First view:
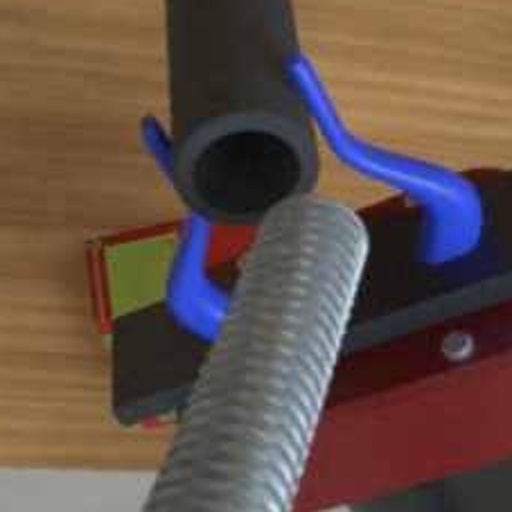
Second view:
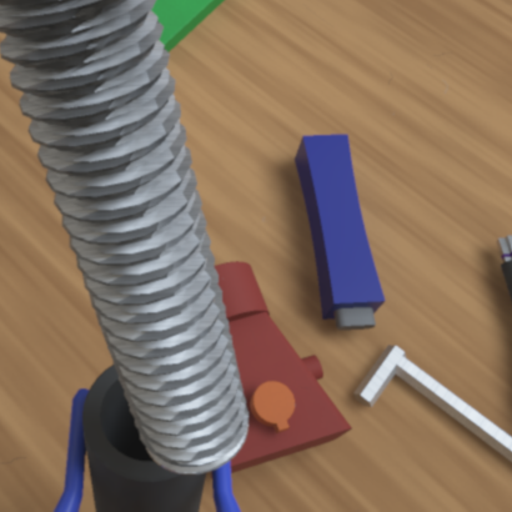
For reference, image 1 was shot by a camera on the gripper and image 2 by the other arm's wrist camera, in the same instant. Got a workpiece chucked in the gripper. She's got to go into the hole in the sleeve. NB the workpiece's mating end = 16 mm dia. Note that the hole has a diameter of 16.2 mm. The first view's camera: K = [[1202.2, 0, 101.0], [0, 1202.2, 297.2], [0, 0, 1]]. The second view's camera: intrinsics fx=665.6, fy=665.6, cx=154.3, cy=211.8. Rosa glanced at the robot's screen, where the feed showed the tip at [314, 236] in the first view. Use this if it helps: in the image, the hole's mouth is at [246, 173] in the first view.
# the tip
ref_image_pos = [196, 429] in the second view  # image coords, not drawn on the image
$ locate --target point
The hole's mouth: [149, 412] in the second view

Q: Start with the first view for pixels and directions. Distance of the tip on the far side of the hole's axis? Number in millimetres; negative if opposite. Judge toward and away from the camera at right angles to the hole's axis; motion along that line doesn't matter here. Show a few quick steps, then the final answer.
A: The first view: tip at [314, 236], hole at [246, 173]
The second view: tip at [196, 429], hole at [149, 412]
Let g be the gap along the axis, d the offset away from the first view's camera, and s the offset to the right in the first view
s ≈ 8.7 mm
In the first view it looks 10.3 mm out along the axis: 0.63 g + 0.77 d - 0.03 s = 10.3
In the second view it looks -2.2 mm out along the axis: 0.42 g - 0.87 d - 0.26 s = -2.2
Solving: g = 10.6 mm, d = 5.0 mm
=> 5.0
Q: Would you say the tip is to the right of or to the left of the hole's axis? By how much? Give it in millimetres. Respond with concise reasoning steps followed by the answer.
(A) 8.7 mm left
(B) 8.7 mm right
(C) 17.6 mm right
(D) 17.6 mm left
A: Tip at [314, 236], hole at [246, 173]
Gap along the axis ≈ 10.6 mm
Pushed straight in, it lands at [307, 189]
Its miss has a component of 58.3 px to the right
Scale that way ≈ 6.71 px/mm
Offset = 58.3 / 6.71 = 8.7 mm
=> B
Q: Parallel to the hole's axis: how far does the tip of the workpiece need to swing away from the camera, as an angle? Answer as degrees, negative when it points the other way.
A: -9
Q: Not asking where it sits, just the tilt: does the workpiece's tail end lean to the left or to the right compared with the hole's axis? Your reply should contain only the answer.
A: left
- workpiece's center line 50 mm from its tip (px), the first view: [227, 482]
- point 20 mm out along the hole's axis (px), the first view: [256, 265]
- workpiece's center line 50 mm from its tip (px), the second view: [108, 129]
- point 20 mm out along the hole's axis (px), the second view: [150, 350]
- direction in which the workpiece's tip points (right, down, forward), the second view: [0.22, 0.80, 0.55]
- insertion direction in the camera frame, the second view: [-0.02, 0.67, 0.75]
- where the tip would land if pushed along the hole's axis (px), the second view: [191, 457]
